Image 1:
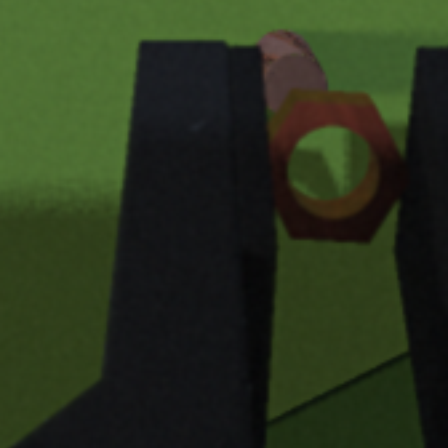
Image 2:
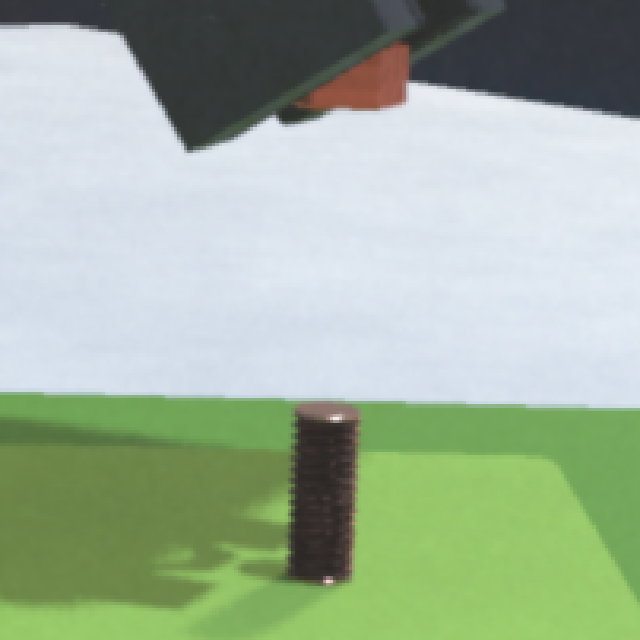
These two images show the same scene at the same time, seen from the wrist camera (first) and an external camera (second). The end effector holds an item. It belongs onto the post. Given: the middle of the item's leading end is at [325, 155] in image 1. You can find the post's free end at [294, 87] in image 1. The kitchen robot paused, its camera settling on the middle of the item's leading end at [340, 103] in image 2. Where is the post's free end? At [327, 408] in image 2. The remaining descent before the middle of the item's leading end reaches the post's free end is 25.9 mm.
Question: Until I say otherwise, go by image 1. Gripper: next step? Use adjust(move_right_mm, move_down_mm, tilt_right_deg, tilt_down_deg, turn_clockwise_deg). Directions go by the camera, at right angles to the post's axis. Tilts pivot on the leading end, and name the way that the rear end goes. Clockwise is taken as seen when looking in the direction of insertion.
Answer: adjust(0.0, -0.2, 0, 0, 0)
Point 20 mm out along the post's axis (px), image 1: [317, 136]
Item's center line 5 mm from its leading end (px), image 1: [333, 172]
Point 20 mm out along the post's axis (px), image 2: [338, 173]
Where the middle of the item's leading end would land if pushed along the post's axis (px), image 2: [325, 408]
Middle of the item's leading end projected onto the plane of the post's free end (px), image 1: [294, 89]
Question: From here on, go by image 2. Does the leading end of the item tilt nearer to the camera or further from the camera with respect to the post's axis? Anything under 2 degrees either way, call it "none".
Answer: none
